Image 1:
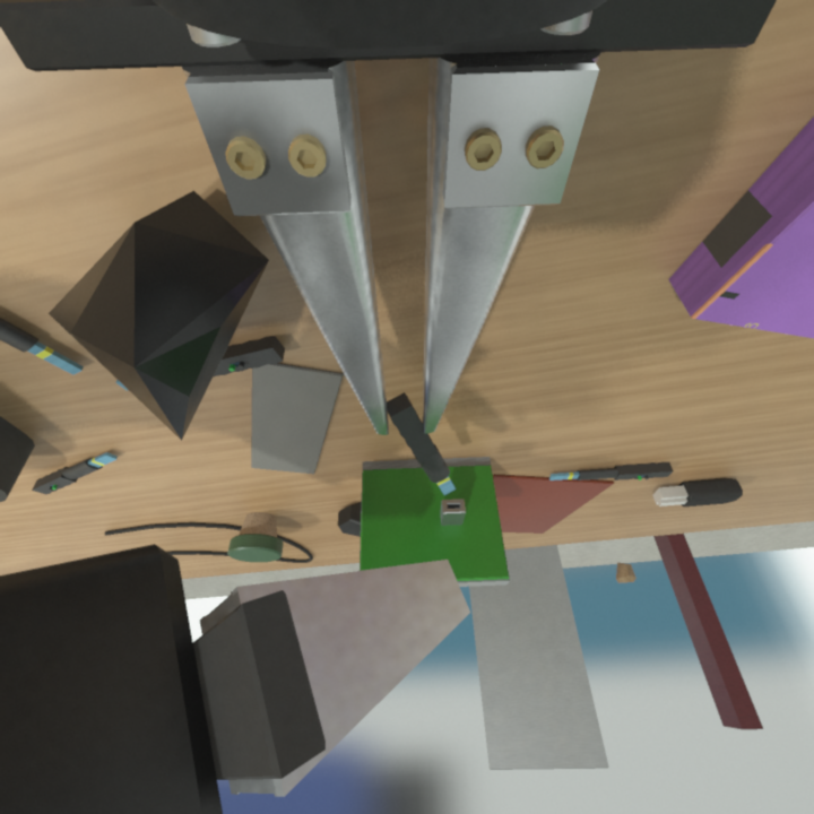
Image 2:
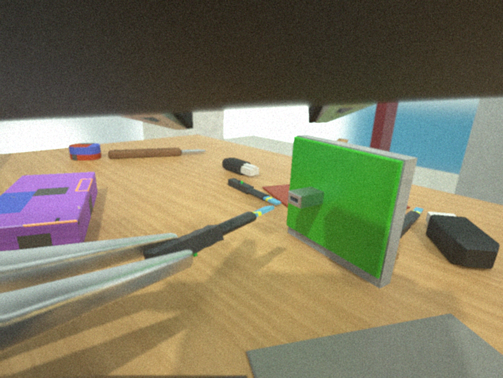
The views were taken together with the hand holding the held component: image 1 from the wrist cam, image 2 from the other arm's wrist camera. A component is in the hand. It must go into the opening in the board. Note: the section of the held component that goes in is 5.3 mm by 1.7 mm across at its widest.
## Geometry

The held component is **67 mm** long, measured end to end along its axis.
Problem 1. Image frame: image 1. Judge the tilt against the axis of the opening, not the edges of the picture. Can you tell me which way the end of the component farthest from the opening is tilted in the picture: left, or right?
Left
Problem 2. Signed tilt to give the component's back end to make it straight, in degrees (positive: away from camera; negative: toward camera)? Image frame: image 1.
+4°
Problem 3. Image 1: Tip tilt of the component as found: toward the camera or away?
As found, the tip is tilted 4° away from the camera.
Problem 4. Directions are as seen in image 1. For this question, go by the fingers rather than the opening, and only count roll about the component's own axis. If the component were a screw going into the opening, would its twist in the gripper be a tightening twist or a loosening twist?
It would be a loosening twist of 20 degrees.
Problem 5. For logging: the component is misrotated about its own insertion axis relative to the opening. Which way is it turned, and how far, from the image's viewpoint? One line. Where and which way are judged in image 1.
counterclockwise 20 degrees
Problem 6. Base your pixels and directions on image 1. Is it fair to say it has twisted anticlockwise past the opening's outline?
Yes
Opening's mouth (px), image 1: (453,505)
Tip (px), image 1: (449,490)
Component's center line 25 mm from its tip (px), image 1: (433,465)
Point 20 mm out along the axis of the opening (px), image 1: (457,487)
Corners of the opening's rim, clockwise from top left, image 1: (446,503), (459,503), (460,508), (447,508)
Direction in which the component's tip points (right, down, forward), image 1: [0.31, 0.54, 0.79]
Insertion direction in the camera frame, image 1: [0.02, 0.57, 0.82]
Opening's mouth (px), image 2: (293,199)
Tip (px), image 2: (270,207)
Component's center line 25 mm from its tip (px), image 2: (235,223)
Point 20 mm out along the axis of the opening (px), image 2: (262,206)
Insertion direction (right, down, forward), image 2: [0.84, -0.15, 0.52]
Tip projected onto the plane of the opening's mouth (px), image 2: (298,201)
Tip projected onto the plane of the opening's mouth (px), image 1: (446,506)
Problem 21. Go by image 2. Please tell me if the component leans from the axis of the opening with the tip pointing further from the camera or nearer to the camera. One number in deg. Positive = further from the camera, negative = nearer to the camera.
15
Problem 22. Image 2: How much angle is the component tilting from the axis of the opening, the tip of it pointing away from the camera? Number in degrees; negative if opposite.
15
